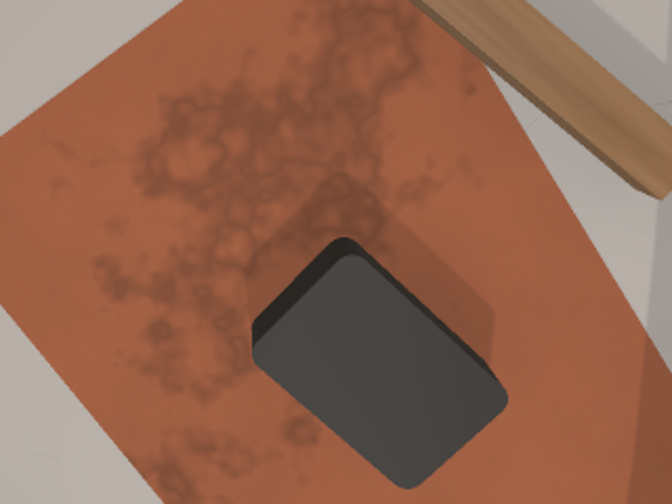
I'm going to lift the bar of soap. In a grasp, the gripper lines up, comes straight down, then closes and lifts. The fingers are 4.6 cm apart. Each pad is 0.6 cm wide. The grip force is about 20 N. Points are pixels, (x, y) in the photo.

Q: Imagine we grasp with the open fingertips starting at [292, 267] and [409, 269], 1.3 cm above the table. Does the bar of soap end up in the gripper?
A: No
